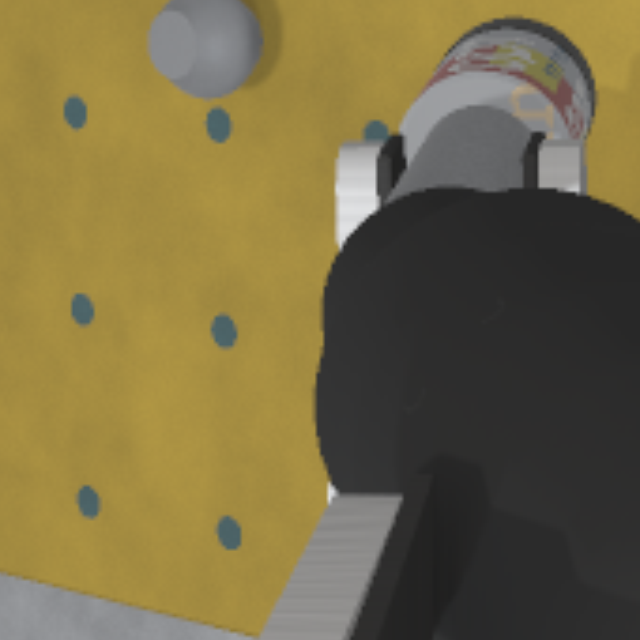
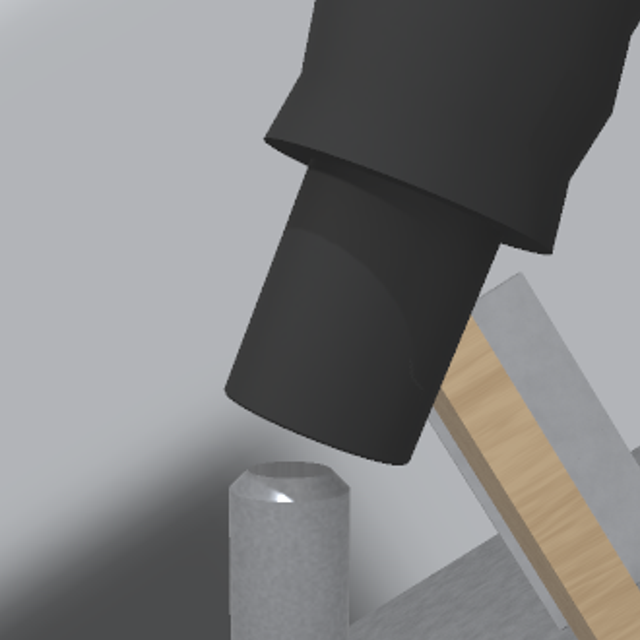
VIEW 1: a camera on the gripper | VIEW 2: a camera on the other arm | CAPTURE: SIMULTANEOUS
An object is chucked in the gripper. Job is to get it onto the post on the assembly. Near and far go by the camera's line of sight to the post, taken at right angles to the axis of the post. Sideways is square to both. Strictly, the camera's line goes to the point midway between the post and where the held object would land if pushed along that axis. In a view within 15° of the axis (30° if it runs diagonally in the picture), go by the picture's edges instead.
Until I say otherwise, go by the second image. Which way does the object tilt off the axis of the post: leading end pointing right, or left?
Left
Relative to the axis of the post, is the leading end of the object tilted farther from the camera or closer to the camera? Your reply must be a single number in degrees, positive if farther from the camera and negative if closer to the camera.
-1.4
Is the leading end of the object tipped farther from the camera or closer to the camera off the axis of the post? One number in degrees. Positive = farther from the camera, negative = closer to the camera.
-1.4
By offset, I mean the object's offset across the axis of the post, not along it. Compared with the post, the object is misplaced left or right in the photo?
Right
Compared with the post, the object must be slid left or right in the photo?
Left
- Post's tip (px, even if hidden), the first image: (418, 289)
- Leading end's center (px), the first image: (442, 305)
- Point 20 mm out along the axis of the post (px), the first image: (380, 364)
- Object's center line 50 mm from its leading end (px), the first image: (627, 504)
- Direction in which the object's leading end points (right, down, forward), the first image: [-0.36, -0.20, 0.91]
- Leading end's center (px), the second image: (316, 427)
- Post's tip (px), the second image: (289, 469)
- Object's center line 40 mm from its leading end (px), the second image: (468, 44)
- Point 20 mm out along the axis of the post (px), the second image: (289, 274)
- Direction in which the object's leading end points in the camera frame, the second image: [-0.36, 0.91, 0.20]
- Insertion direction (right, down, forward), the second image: [0.00, 0.97, 0.24]
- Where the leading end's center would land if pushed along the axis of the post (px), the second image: (315, 469)
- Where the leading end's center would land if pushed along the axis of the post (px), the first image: (449, 289)
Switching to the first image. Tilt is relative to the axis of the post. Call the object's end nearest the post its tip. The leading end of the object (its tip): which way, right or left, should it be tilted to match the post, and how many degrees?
Right, 18.4°
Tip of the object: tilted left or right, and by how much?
Left by 18.4°
